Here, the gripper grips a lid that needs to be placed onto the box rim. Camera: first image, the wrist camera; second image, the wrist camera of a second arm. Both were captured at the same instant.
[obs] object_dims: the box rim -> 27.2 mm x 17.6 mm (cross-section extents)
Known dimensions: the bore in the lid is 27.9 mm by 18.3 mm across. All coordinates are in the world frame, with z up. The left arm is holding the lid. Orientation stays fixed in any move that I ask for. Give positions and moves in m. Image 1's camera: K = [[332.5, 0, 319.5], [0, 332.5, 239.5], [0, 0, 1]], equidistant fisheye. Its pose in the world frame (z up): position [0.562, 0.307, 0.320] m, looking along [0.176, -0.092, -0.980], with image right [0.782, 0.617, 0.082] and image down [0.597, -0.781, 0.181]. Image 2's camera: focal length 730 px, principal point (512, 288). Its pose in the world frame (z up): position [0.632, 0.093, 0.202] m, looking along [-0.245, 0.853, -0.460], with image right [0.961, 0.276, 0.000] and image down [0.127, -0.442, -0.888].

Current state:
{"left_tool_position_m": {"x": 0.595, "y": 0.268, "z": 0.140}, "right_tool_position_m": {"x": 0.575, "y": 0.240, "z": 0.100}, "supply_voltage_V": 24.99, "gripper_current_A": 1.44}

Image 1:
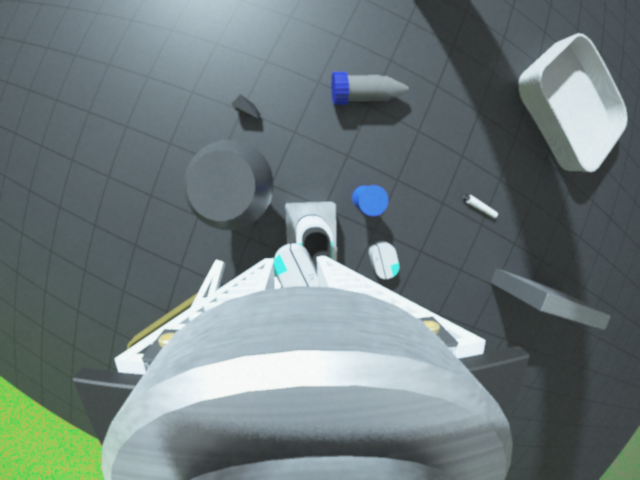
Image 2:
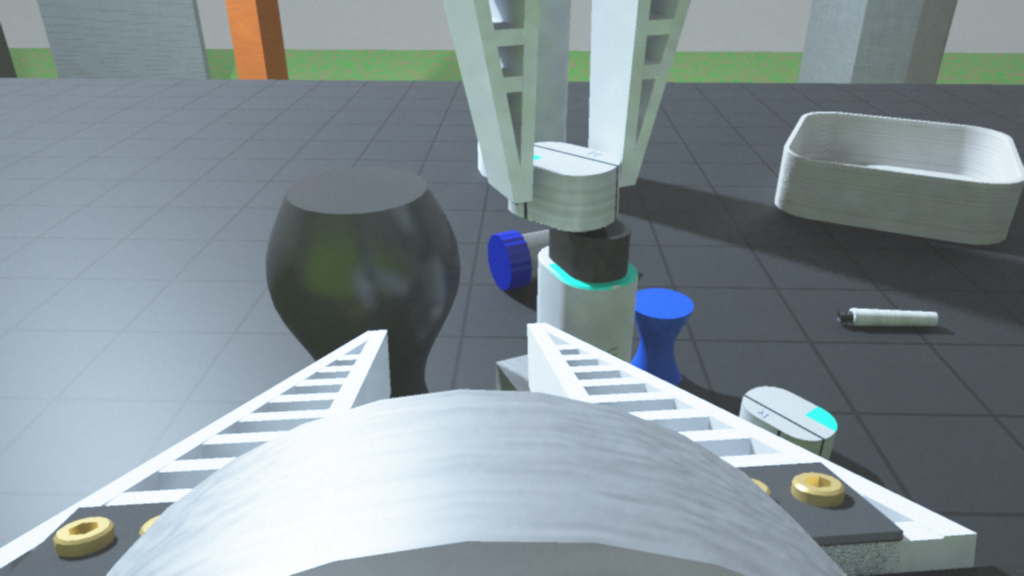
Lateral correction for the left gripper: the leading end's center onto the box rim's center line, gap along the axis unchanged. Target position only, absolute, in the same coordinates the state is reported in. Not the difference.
{"x": 0.600, "y": 0.282, "z": 0.140}

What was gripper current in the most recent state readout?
1.44 A
